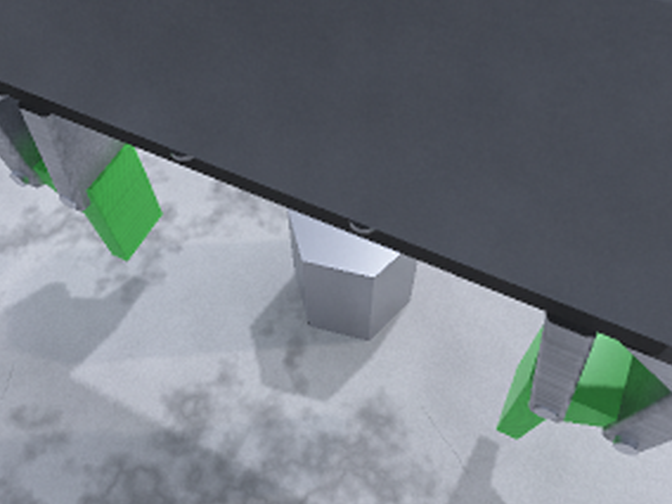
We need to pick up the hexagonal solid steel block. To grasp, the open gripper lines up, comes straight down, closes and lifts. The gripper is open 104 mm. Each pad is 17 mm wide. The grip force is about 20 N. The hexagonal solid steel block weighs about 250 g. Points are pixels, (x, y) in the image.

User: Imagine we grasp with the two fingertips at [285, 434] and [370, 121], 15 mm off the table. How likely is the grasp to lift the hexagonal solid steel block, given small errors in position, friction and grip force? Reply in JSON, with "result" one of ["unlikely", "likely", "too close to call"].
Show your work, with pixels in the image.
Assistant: Way in: clear.
The fingers overlap it by 24 mm from their tips.
Width at the pads: 30 mm
Once gripped, the pads press on it head-on.
Weight: about 250 g
Center of mass: [352, 255], 6 mm horizontally from the middle of where it's gripped
The pads can hold that.
Answer: {"result": "likely"}
